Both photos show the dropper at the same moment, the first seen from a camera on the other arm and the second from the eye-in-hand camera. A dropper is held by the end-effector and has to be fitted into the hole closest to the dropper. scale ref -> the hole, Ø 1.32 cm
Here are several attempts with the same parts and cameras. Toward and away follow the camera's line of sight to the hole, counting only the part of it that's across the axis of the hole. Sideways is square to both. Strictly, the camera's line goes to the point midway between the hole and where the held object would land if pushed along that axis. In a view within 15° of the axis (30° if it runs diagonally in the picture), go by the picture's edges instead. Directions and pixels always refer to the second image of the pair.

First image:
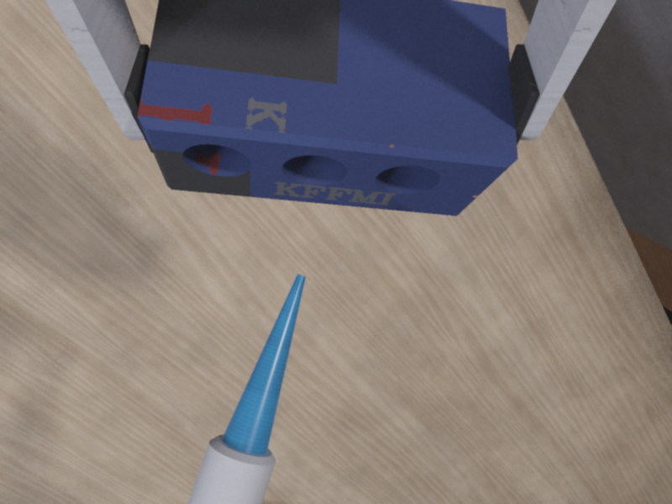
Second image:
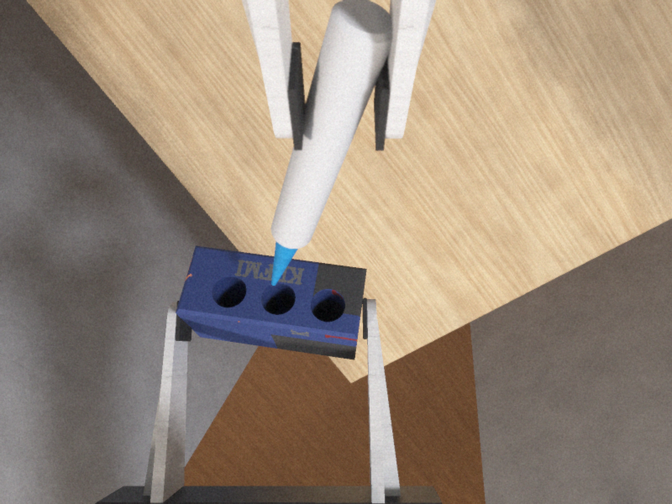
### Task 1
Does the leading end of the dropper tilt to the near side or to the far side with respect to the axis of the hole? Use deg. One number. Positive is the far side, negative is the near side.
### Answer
-2

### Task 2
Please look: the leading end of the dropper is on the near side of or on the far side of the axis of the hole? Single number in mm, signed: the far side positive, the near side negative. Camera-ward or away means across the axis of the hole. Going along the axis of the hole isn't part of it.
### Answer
-2.8

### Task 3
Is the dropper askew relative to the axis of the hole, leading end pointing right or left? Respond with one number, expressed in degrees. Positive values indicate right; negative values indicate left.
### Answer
-18
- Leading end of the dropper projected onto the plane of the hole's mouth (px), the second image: (281, 304)
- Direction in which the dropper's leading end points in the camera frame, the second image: [-0.27, 0.52, 0.81]
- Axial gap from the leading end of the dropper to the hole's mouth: 22.4 mm

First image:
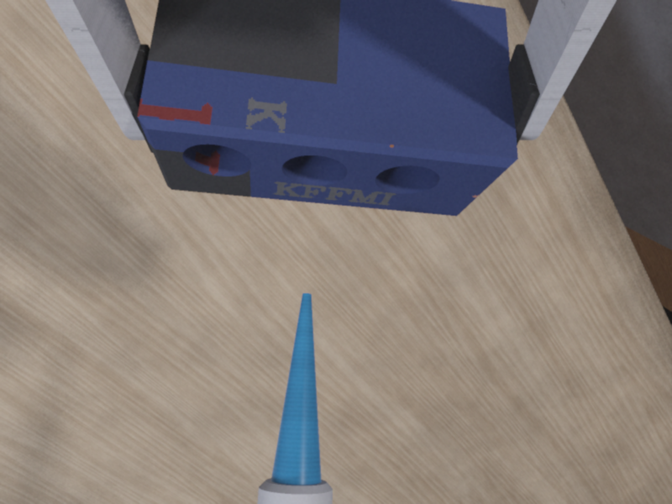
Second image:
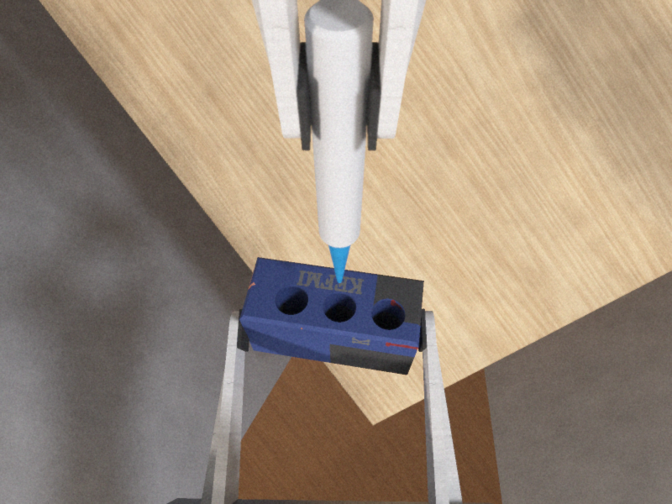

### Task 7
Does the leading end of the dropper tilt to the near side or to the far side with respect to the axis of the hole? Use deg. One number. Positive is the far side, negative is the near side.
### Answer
0

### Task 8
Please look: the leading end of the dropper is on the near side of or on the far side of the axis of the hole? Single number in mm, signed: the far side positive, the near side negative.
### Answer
-2.0

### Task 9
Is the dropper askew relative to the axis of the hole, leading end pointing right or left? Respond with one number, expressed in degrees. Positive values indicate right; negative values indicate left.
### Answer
0
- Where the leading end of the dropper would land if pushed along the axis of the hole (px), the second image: (339, 311)
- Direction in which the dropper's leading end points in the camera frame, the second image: [0.01, 0.51, 0.86]
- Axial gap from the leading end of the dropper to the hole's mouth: 25.8 mm
